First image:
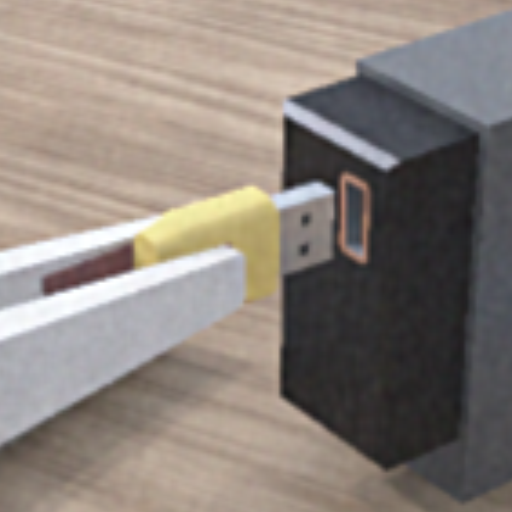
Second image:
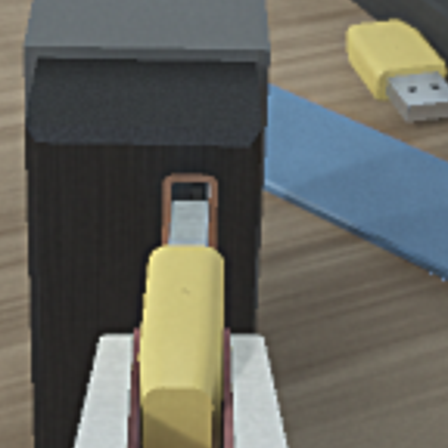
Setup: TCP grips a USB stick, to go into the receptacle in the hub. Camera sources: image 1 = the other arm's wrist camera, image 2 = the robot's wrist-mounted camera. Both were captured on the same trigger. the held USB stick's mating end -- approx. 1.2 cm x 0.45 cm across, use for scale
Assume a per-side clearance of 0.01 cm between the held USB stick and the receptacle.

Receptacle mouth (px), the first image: (354, 218)
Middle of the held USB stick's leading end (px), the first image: (325, 220)
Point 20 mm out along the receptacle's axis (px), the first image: (256, 254)
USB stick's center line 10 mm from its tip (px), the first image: (274, 236)
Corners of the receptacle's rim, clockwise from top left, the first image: (346, 178), (365, 189), (362, 257), (344, 246)
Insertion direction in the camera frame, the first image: [0.82, -0.33, 0.47]
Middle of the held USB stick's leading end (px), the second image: (190, 240)
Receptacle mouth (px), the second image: (189, 221)
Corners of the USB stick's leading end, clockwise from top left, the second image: (172, 199), (209, 200), (208, 281), (172, 280)
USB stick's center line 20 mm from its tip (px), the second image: (183, 349)
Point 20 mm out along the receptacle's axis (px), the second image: (189, 326)
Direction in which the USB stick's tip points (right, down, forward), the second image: [0.04, -0.40, 0.91]
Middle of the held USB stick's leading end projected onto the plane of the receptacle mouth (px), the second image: (190, 211)
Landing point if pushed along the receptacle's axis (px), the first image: (355, 209)
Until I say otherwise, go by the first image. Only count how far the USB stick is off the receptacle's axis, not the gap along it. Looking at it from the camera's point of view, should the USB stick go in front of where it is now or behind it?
behind
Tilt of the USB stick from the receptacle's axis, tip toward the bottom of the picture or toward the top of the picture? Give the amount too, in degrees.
2 degrees down
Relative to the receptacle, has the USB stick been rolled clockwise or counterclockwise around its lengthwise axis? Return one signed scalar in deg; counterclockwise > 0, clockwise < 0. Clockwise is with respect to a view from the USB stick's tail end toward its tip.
1
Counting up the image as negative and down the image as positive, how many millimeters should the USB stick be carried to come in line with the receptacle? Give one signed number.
+1.3 mm
